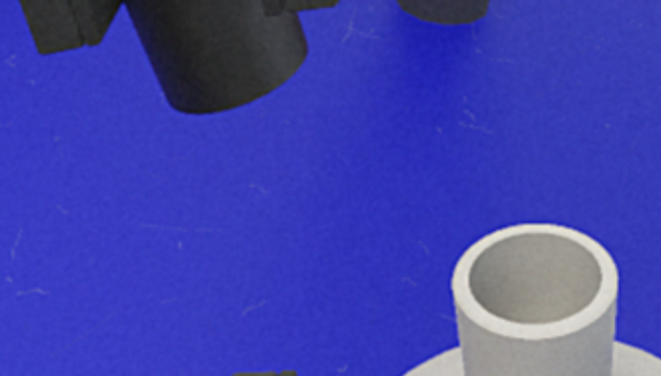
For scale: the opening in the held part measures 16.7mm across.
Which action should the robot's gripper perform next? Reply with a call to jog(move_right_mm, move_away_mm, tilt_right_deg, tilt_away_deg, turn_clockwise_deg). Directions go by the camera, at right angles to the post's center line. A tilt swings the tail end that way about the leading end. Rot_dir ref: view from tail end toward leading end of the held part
jog(28.6, -44.6, 6, -1, 0)
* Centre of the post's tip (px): (535,276)
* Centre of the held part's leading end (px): (237,71)
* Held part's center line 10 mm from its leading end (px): (212,6)
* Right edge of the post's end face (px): (614,262)
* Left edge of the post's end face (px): (454,291)
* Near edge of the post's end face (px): (554,334)
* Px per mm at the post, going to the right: 10.1
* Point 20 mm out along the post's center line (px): (529,107)
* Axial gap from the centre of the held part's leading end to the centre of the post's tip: 4 mm
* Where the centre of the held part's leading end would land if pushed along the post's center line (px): (243,94)
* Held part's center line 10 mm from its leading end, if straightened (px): (220,4)
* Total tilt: 6.3°
